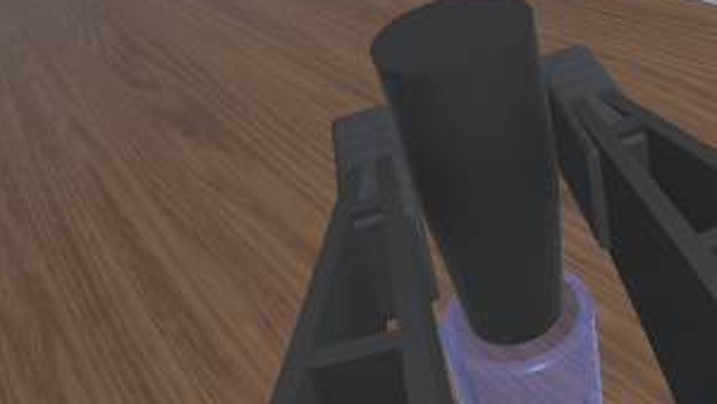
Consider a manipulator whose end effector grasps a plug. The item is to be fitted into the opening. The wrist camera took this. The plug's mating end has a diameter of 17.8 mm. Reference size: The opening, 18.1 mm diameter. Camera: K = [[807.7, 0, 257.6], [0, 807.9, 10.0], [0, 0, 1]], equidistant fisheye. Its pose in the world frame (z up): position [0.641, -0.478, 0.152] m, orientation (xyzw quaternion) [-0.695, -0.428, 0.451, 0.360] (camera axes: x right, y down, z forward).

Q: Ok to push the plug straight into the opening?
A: Yes. It's lined up and straight, so slide it straight in.

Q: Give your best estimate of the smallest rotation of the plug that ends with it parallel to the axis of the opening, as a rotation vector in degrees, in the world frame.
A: [0, 0, 0]

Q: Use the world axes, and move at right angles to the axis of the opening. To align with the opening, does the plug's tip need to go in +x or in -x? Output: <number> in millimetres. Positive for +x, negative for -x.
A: 0

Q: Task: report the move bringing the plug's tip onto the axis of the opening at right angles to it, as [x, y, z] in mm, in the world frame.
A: [0.0, 0.0, 0.0]

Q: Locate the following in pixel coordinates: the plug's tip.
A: (514, 309)

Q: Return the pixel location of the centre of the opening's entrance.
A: (515, 314)

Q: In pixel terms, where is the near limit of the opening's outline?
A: (524, 360)

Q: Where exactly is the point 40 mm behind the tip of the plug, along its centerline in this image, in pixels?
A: (458, 60)

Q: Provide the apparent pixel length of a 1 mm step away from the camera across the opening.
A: 5.0

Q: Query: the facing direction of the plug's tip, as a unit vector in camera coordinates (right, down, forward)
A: [0.32, 0.89, 0.33]

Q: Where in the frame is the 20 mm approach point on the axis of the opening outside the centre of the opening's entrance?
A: (492, 205)

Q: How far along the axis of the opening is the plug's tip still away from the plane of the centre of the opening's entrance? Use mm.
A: 1 mm

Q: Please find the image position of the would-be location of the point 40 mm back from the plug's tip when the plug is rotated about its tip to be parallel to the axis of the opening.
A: (458, 60)

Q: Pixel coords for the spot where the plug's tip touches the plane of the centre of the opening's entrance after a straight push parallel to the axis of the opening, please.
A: (515, 314)

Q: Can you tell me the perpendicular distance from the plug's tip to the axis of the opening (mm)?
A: 0 mm
